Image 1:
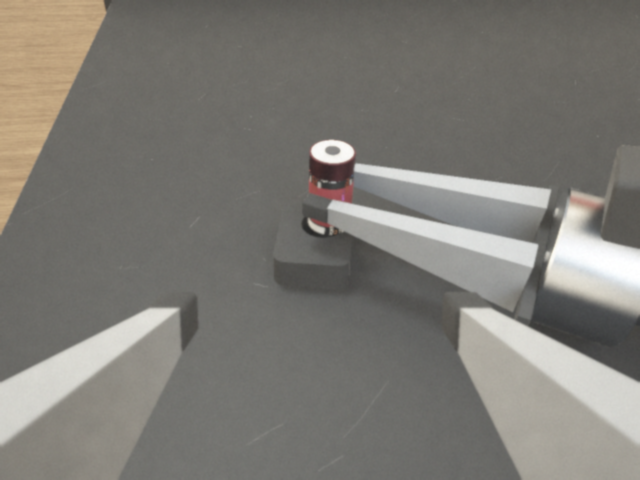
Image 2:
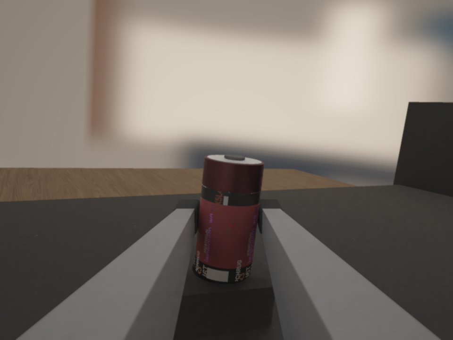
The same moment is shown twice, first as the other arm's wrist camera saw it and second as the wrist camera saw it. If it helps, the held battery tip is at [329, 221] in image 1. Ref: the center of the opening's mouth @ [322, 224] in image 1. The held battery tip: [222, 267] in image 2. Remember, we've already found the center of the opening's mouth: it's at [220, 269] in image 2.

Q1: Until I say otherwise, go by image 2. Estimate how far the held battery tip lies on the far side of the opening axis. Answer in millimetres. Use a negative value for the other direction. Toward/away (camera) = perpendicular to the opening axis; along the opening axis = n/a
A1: -4.2

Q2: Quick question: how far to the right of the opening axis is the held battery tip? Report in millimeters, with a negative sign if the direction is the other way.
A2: 1.0

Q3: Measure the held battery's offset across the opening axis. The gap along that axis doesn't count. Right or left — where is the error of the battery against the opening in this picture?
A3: Right

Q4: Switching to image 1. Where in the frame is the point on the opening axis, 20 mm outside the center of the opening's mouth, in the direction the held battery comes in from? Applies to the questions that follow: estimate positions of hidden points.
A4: [323, 198]

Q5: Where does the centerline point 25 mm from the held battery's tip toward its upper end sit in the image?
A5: [330, 188]

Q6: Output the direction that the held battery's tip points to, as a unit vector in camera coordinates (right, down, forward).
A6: [-0.03, 0.76, 0.65]

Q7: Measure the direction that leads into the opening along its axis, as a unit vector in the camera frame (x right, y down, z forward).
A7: [-0.03, 0.76, 0.65]

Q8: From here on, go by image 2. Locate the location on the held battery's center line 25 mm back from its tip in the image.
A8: [228, 214]

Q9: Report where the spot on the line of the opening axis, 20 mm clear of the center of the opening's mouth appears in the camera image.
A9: [224, 228]

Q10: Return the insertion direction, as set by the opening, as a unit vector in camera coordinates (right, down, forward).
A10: [-0.10, 0.98, 0.15]

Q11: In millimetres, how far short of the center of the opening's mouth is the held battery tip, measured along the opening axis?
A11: 3.0 mm

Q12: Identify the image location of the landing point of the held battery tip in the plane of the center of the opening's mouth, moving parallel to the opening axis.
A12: [222, 273]

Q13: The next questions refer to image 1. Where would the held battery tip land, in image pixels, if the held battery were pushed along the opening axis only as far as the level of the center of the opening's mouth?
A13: [329, 225]

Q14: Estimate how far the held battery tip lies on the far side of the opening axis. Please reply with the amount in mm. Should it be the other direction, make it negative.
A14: -0.8

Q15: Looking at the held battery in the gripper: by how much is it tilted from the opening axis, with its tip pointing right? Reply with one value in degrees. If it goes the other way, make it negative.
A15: 0

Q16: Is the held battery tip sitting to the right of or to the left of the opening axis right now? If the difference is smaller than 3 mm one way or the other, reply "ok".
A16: right

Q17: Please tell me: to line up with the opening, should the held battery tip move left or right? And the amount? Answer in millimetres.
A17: 4.2 mm left
